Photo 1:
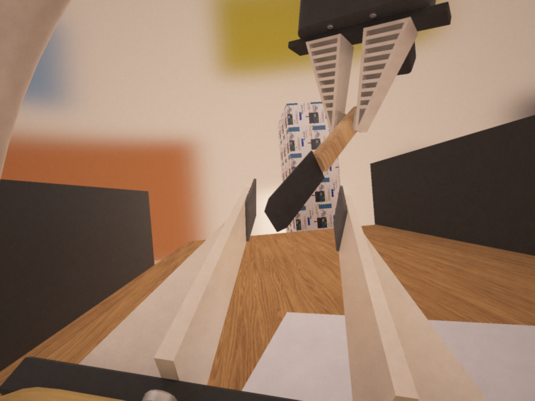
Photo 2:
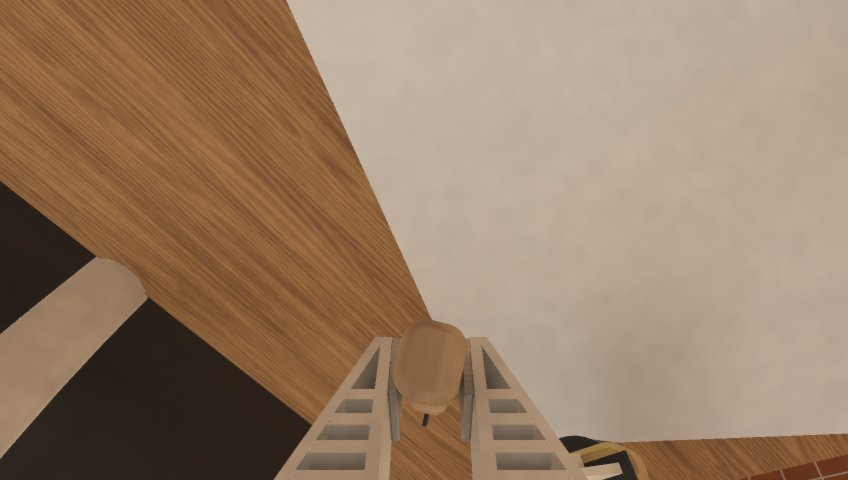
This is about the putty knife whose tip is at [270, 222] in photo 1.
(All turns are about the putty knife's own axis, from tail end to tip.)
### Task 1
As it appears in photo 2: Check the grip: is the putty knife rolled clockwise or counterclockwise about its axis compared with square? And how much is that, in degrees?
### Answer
Clockwise, 14°
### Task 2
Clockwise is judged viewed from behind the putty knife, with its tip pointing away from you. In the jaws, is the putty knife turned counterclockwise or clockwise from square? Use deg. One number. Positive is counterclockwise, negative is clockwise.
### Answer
-14
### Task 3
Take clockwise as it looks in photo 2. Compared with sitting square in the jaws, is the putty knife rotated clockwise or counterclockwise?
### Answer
Clockwise
